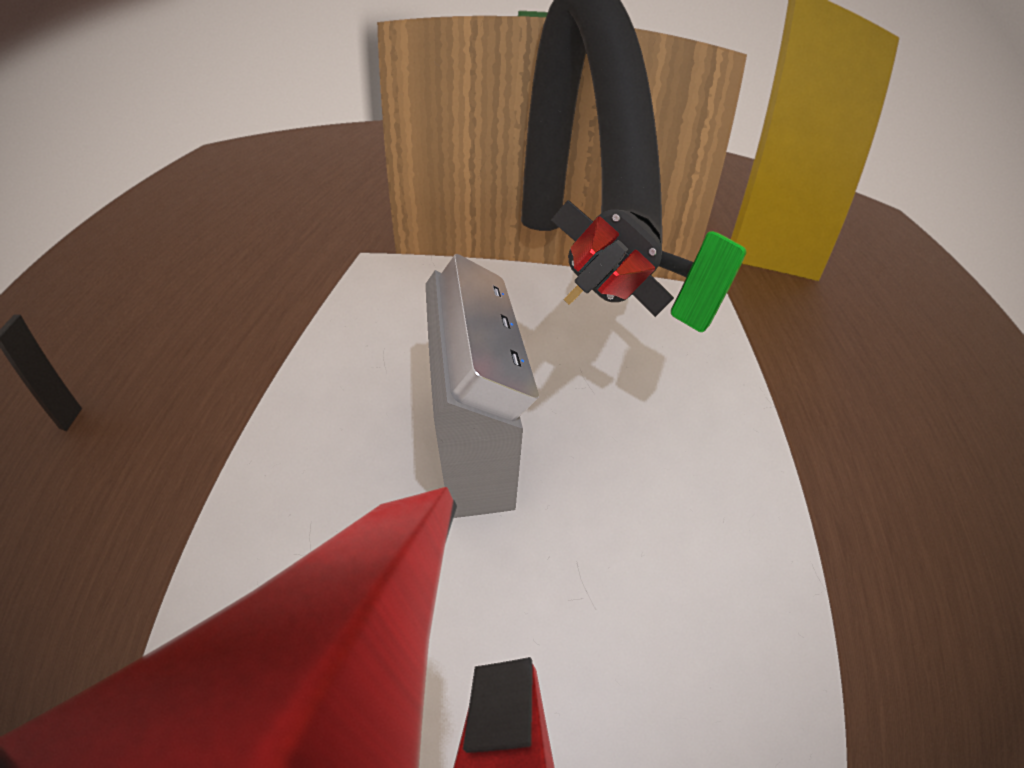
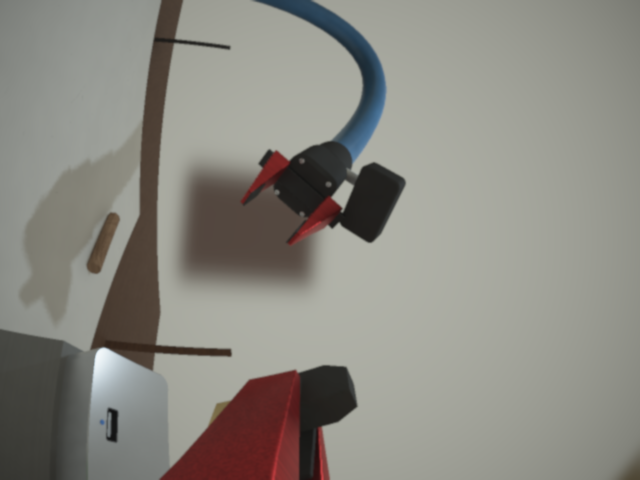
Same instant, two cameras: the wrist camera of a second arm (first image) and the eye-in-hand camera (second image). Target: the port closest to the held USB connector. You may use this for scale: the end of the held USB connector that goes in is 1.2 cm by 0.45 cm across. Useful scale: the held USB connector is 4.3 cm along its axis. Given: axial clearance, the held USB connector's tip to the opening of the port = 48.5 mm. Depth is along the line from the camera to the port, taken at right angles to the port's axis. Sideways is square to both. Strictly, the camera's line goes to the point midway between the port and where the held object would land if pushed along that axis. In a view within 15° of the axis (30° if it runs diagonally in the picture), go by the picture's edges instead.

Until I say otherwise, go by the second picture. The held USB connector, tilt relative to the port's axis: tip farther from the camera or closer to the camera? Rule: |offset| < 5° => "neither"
neither

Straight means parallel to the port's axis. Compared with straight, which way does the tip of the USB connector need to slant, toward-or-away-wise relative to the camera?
Away from the camera
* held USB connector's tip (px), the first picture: (568, 299)

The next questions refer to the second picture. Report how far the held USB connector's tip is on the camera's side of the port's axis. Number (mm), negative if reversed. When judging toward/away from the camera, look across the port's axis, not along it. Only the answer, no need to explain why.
0.7

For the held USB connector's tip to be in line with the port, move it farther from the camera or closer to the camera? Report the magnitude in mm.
farther, 0.7 mm
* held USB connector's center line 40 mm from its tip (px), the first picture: (618, 249)
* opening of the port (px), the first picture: (515, 358)
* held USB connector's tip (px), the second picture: (214, 420)
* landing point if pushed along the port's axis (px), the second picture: (111, 426)
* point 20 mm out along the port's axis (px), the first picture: (536, 335)
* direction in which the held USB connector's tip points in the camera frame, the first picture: [-0.60, 0.59, 0.55]

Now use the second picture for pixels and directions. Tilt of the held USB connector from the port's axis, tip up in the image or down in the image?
down

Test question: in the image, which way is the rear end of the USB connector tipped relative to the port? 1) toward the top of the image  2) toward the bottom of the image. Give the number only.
1
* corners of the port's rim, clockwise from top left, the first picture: (510, 349), (516, 352), (520, 366), (514, 363)

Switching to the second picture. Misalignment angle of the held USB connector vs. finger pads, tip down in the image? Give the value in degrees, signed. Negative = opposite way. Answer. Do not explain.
1.7
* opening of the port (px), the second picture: (112, 425)
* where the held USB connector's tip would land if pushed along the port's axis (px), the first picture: (516, 357)

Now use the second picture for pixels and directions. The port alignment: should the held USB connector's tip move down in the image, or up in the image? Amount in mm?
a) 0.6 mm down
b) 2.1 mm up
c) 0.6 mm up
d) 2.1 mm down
c

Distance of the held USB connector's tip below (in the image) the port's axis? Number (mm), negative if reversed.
0.6
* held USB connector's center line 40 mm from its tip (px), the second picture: (342, 389)
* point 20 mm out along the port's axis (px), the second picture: (148, 424)

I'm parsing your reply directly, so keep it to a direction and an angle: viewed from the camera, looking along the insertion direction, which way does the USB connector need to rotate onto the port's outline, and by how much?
counterclockwise 37.4°
